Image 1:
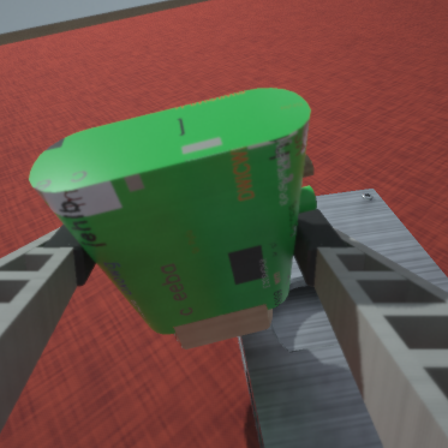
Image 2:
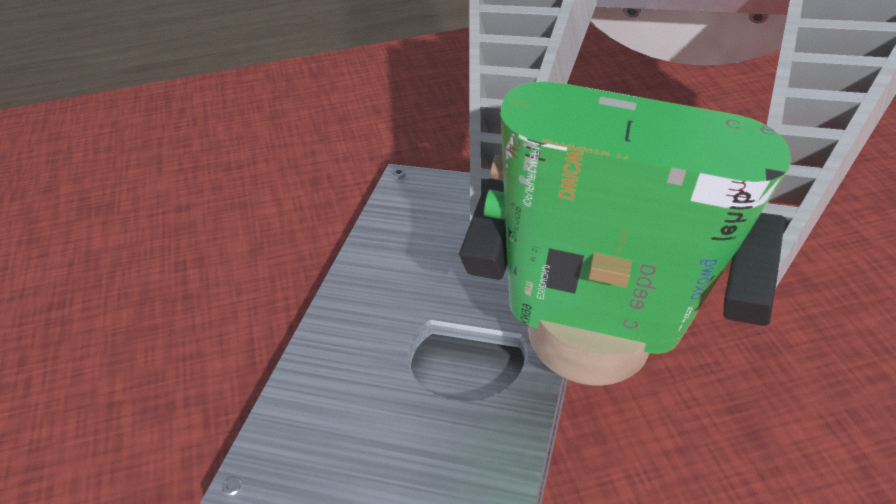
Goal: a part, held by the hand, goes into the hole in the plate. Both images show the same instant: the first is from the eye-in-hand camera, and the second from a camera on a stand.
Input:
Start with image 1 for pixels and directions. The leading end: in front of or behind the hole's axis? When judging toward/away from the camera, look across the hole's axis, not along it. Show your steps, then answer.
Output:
Image 1: leading end at (222, 313), hole at (319, 316)
Image 2: leading end at (587, 339), hole at (466, 352)
Let g be the gap along the axis, d the offset away from image 1's camera, and s the offset to the right in image 1
s ≈ -28.2 mm
In image 1 it looks -6.5 mm out along the axis: 0.57 g + 0.81 d + 0.16 s = -6.5
In image 2 it looks 1.2 mm out along the axis: 0.67 g - 0.61 d + 0.43 s = 1.2
Solving: g = 10.8 mm, d = -10.0 mm
Answer: In front
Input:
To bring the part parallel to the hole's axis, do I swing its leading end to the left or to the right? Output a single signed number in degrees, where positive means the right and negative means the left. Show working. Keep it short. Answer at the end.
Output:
Leading end at (222, 313)
50 mm back along its center line: (181, 174)
If it were straight, that would be at (210, 169)
The difference has a component of 27.3 px to the left
At about 4.67 px/mm, that's 27.3 / 4.67 = 5.8 mm
Its rear end leans asin(5.8 / 50) = 7° that way, so its leading end points to the right
Answer: -7
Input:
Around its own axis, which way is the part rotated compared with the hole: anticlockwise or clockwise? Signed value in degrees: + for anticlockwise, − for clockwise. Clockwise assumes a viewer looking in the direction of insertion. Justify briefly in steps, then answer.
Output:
Across its leading end, its midline runs from (175, 325) to (268, 301)
Matched to the hole, that would run from (175, 324) to (268, 302)
So it's rolled about 1° anticlockwise
Answer: 1
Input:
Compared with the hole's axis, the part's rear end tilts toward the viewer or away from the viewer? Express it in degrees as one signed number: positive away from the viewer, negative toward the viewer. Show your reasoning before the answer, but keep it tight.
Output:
Leading end at (222, 313)
50 mm back along its center line: (181, 174)
If it were straight, that would be at (210, 169)
The difference has a component of 5.9 px toward the viewer
At about 2.95 px/mm, that's 5.9 / 2.95 = 2.0 mm
Its rear end leans asin(2.0 / 50) = 2° that way, so its leading end points away from the viewer
Answer: -2
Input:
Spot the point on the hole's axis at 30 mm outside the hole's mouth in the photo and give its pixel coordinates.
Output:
(330, 248)
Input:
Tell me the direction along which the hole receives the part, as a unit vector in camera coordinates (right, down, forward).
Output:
[0.07, 0.83, 0.55]
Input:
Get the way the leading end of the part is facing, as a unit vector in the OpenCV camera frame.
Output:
[0.19, 0.81, 0.55]
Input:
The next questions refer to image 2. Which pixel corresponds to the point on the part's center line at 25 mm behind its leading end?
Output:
(607, 263)
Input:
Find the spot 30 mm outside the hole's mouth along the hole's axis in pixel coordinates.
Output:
(460, 264)
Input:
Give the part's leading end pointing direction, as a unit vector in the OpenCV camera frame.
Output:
[-0.06, 0.73, 0.68]
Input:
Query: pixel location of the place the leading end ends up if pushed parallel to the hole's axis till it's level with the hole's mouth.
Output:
(585, 369)
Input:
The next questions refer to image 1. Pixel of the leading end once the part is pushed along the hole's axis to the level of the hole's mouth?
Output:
(223, 334)
